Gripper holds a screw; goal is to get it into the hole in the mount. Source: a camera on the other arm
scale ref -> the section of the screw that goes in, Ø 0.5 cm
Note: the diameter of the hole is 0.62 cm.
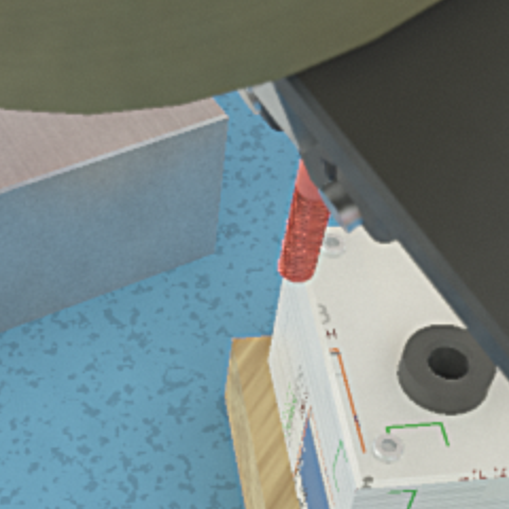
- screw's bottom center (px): [296, 269]
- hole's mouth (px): [449, 359]
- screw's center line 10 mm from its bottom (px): [308, 219]
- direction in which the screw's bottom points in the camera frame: [-0.03, 0.53, 0.85]
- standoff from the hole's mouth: 2.34 cm
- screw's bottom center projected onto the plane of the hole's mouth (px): [276, 376]
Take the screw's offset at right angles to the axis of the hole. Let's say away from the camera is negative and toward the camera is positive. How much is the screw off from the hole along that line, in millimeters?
+11.6 mm
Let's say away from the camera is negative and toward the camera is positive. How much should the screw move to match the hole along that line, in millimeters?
-11.6 mm
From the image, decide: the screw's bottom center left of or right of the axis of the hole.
left
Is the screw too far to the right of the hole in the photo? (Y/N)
N
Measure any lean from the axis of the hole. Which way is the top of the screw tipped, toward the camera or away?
toward
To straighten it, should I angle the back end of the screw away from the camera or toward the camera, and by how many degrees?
Away from the camera, 4 degrees
